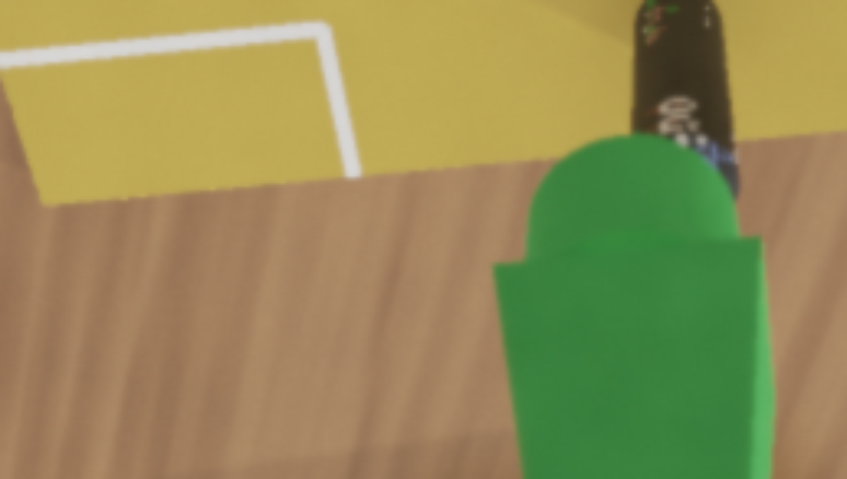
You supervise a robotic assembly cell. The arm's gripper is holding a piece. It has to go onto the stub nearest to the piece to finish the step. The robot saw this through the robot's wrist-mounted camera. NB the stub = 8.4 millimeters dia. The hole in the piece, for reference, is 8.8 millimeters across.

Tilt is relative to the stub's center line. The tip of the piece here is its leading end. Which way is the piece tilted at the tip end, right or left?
Left
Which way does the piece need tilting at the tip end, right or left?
Right
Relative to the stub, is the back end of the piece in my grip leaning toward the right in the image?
Yes
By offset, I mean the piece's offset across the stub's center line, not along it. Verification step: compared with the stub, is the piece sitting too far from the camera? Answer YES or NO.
NO
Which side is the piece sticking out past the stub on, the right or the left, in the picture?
left
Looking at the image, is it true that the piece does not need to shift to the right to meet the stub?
No
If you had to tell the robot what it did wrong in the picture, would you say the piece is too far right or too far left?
I'd say it's too far left.
